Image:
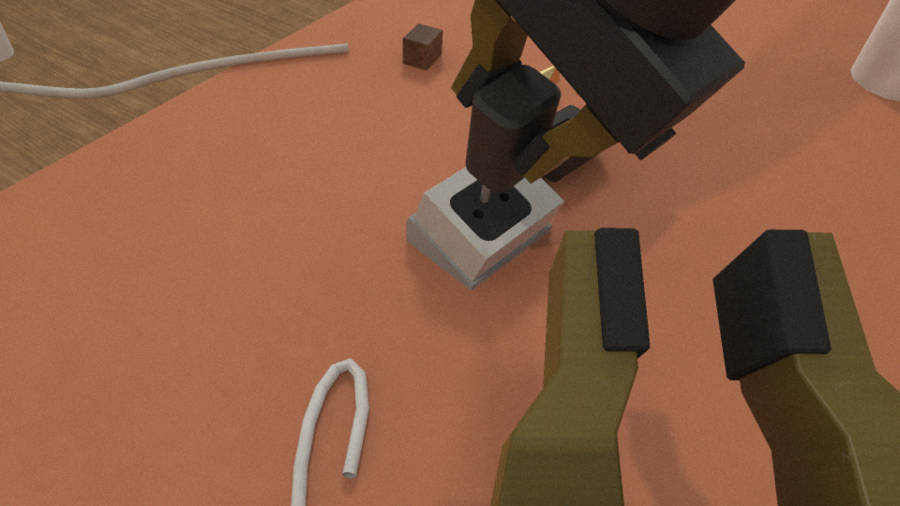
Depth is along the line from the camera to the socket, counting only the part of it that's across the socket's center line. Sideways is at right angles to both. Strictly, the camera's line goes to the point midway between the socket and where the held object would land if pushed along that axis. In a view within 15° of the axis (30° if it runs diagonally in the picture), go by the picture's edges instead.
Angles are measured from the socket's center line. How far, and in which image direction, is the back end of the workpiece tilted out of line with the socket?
11.0° to the left
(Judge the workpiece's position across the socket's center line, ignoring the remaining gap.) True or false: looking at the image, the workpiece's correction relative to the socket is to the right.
True
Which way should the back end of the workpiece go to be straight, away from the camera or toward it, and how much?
Away from the camera, 5.9 degrees.
